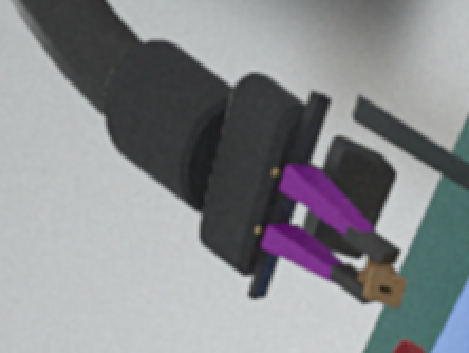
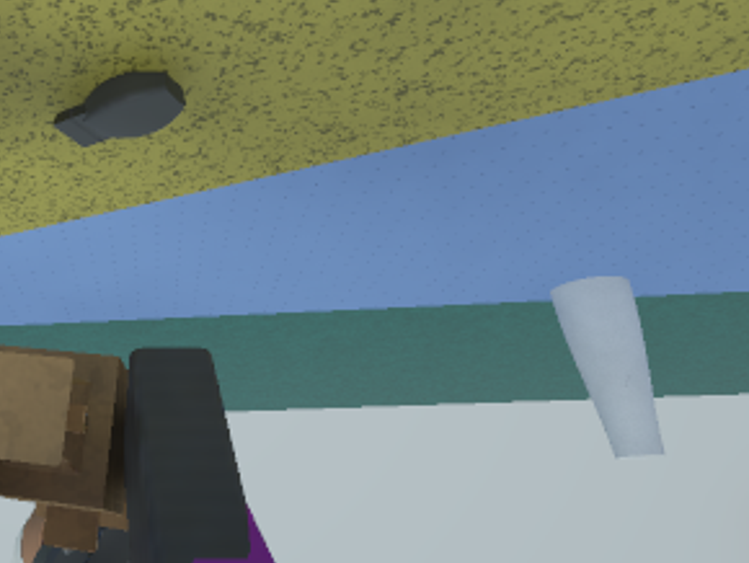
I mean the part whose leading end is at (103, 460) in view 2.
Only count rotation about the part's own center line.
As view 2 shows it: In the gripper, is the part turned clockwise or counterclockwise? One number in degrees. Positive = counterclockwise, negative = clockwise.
-8.0
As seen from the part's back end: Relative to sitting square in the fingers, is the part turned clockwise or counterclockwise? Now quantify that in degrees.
Clockwise, 8.0 degrees
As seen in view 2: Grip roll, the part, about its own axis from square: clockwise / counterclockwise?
Clockwise
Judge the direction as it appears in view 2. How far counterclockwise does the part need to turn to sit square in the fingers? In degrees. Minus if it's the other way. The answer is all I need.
8.0
